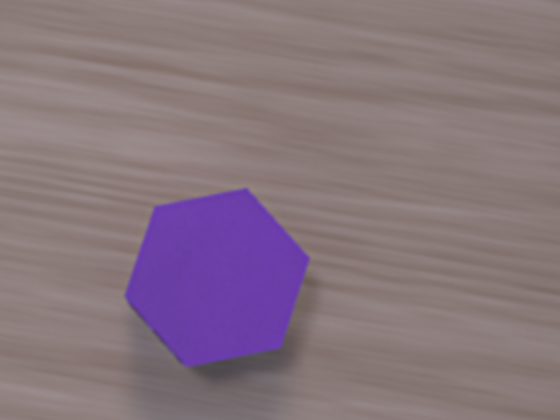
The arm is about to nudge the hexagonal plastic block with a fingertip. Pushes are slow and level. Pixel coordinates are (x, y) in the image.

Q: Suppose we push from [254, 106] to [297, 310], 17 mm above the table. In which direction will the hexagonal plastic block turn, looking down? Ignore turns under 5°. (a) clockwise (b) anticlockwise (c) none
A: a
